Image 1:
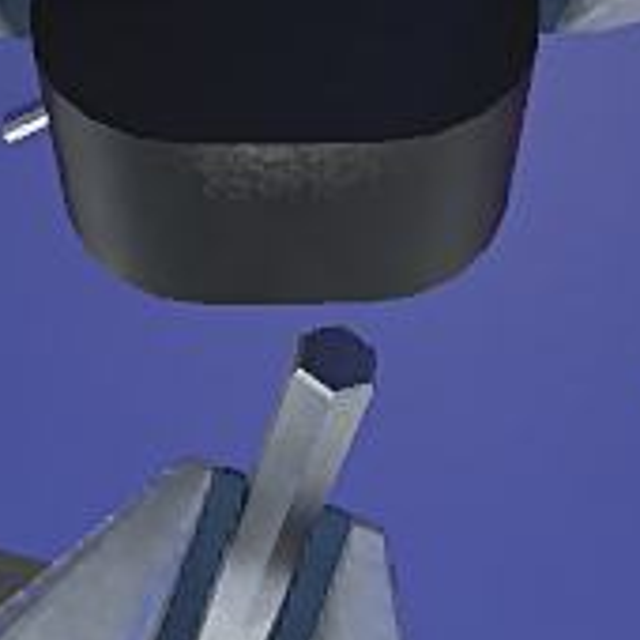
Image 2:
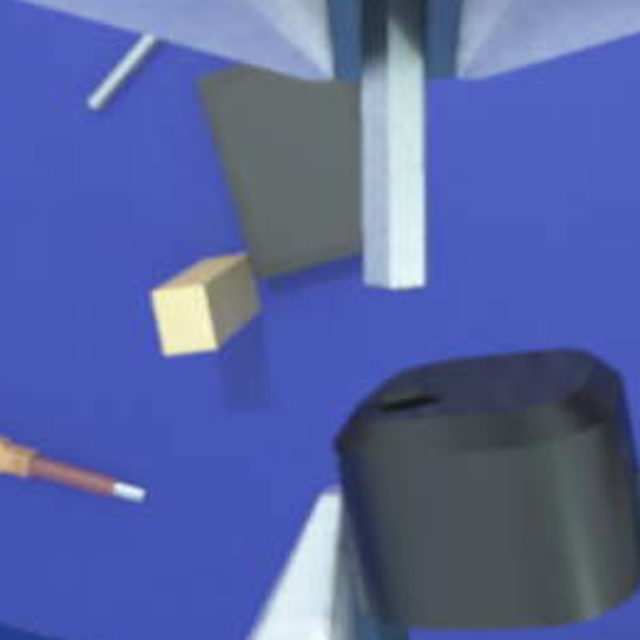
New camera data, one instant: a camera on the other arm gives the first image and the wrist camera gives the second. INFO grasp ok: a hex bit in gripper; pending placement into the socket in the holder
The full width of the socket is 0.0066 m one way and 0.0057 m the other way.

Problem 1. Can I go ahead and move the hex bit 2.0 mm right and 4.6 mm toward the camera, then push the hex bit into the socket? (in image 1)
Not yet. That move goes the wrong way. Tilt the hex bit's tail end 10.7 deg right and 4.3 deg away from the camera, pivoting on its tip. Turn it 7.9 deg clockwise, as seen from its tail end. Shift the hex bit 2.0 mm right and 4.6 mm away from the camera. Then guide it straight in.
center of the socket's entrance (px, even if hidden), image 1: (380, 195)
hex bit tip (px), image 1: (337, 358)
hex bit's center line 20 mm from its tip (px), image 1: (278, 509)
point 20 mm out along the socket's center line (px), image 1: (367, 367)
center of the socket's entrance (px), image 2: (407, 400)
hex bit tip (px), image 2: (396, 283)
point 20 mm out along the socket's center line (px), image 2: (369, 179)
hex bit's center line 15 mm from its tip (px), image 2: (395, 107)
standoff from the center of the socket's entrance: 11.0 mm
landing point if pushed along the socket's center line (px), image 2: (419, 412)
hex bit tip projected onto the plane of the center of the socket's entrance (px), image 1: (341, 260)
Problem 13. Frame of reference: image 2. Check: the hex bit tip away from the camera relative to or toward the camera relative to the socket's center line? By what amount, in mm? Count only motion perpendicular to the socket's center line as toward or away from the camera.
toward, 4.9 mm
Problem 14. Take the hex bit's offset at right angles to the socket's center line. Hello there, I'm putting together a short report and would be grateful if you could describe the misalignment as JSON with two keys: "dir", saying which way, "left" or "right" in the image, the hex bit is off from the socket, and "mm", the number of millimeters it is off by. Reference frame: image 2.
{"dir": "right", "mm": 0.8}
